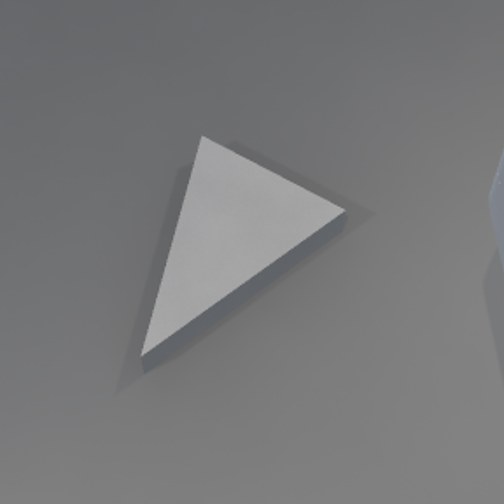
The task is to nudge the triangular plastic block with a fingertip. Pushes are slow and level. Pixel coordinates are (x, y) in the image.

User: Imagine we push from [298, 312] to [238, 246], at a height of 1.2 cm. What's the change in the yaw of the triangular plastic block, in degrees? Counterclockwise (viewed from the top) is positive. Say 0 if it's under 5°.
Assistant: 0
